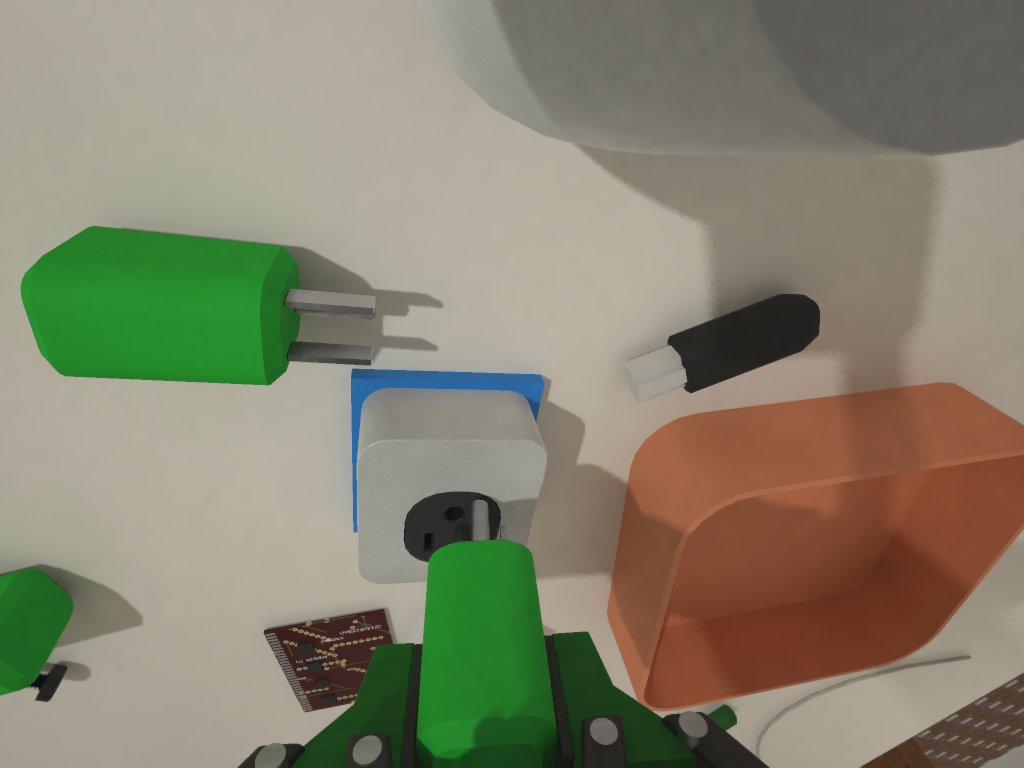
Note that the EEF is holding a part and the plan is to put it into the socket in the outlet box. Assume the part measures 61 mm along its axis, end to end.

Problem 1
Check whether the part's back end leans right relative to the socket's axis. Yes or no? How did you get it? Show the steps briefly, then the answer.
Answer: Tip at (479, 520)
50 mm back along its center line: (486, 715)
If it were straight, that would be at (513, 714)
The difference has a component of 27.4 px left
At about 5.19 px/mm, that's 27.4 / 5.19 = 5.3 mm
Its back end leans asin(5.3 / 50) = 6° that way, so its tip points right
=> No
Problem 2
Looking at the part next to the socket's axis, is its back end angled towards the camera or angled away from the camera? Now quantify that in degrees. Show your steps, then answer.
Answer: Tip at (479, 520)
50 mm back along its center line: (486, 715)
If it were straight, that would be at (513, 714)
The difference has a component of 3.9 px towards the camera
At about 2.4 px/mm, that's 3.9 / 2.4 = 1.6 mm
Its back end leans asin(1.6 / 50) = 2° that way, so its tip points away from the camera
=> 2° towards
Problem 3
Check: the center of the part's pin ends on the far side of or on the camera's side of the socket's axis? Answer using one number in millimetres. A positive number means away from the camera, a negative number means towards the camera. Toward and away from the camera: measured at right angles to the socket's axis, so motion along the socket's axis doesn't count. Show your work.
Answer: Tip at (479, 520), socket at (452, 529)
Gap along the axis ≈ 2.4 mm
Pushed straight in, it lands at (478, 513)
Its miss has a component of 10.8 px towards the camera
Scale that way ≈ 2.44 px/mm
Offset = 10.8 / 2.44 = 4.4 mm
=> -4.4
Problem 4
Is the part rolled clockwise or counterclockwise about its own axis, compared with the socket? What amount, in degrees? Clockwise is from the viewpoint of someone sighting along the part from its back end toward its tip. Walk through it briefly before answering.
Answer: Across its tip, its midline runs from (453, 521) to (505, 518)
Matched to the socket, that would run from (453, 518) to (505, 521)
So it's rolled about 8° counterclockwise
=> 8° counterclockwise
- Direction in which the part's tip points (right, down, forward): [-0.07, -0.54, 0.84]
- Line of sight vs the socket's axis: 49°
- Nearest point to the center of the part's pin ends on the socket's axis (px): (453, 535)
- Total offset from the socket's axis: 8.9 mm
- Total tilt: 6°
